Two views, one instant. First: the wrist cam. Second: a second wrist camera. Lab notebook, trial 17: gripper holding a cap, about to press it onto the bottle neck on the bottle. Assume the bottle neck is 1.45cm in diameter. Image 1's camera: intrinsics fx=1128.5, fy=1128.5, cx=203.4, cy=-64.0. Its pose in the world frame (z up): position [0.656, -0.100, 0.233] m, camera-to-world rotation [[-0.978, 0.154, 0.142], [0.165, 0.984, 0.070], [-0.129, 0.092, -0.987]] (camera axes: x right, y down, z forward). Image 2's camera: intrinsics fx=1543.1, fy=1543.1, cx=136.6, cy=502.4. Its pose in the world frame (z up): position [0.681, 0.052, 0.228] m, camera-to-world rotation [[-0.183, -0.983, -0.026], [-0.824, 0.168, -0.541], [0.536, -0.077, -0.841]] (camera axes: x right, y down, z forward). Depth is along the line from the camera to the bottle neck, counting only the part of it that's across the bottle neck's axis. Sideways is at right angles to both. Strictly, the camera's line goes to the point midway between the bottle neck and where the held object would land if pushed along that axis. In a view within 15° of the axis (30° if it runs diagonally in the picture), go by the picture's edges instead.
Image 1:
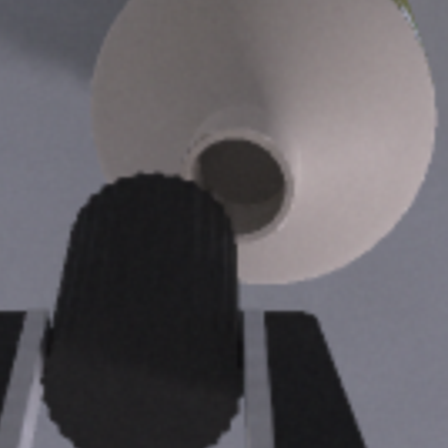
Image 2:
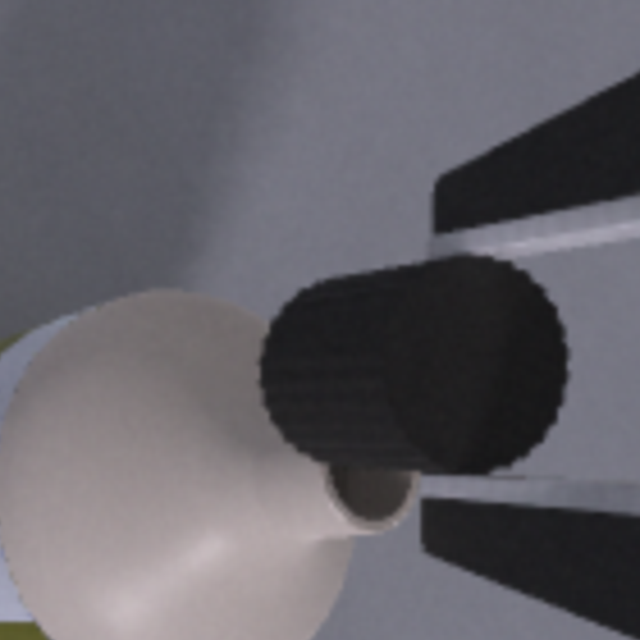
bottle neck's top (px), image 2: [371, 466]
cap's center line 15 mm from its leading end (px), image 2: [420, 368]
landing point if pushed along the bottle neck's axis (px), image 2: [321, 377]
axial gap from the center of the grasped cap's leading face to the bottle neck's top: 3.8 mm
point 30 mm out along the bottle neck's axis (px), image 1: [203, 286]
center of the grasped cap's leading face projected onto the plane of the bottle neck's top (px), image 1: [158, 235]
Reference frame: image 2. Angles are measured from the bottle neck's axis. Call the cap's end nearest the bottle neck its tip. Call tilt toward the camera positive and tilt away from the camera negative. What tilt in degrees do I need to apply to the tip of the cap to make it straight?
+13°
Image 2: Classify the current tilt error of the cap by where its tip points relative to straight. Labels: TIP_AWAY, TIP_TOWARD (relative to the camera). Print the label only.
TIP_AWAY
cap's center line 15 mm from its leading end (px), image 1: [147, 324]
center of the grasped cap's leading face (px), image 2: [344, 372]
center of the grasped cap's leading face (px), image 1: [153, 246]
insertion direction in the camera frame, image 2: [-0.54, 0.08, 0.84]
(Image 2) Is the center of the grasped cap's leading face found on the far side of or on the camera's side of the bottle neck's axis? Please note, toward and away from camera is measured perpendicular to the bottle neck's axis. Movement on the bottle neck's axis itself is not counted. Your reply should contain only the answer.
camera's side
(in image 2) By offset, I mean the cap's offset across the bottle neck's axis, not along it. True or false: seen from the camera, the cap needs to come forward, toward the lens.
False
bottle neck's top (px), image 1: [236, 187]
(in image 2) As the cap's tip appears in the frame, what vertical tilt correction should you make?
Tip tilted down
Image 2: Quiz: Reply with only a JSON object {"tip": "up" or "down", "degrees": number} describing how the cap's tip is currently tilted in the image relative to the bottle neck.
{"tip": "up", "degrees": 5}
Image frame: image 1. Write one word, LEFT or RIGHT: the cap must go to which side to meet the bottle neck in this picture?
RIGHT
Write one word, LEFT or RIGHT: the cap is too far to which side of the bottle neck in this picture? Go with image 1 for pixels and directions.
LEFT
